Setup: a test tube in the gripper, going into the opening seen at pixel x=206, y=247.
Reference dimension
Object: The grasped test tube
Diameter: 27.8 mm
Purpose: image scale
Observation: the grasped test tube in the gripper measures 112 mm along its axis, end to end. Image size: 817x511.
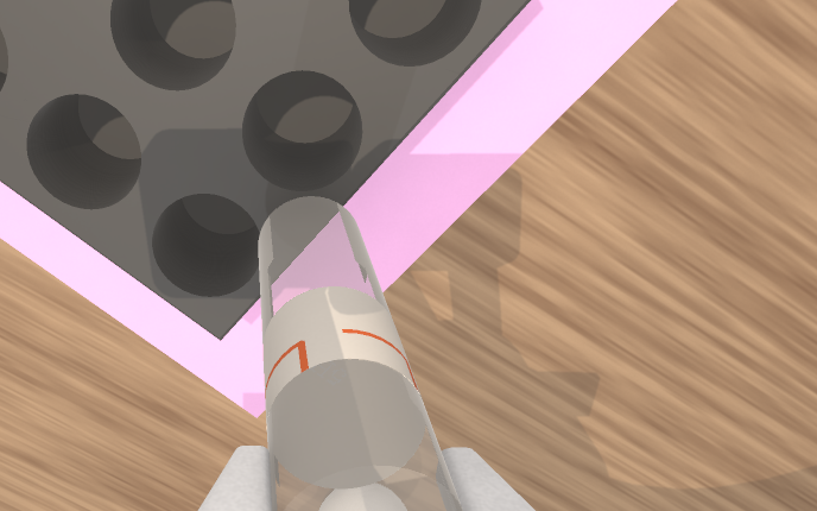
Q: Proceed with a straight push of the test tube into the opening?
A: No. Swing the test tube's back end 5° left, pivoting on its leading end. Move the test tube 27.7 mm left and 9.3 mm away from the camera. Then guide it straight in.
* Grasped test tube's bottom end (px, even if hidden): (309, 244)
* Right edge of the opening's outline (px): (261, 257)
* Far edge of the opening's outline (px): (199, 295)
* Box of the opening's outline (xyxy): [152, 193, 261, 296]
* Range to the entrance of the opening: 21.8 cm
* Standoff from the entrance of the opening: 6.5 mm
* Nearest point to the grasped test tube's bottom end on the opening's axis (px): (203, 255)
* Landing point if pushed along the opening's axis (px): (309, 235)
